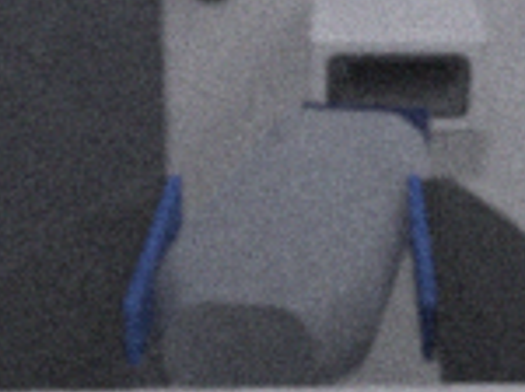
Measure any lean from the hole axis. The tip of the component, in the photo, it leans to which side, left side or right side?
right
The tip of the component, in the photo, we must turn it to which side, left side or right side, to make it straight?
left
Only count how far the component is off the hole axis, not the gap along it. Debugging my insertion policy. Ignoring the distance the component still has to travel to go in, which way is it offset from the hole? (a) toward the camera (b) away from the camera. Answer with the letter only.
b
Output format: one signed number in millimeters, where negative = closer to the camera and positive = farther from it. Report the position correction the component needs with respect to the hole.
-2.3
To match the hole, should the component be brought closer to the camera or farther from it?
Closer
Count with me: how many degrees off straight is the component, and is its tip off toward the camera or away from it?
1.8 degrees, away from the camera.
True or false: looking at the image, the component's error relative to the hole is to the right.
False
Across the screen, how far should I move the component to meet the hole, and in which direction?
3.3 mm to the right
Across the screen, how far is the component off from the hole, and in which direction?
3.3 mm to the left
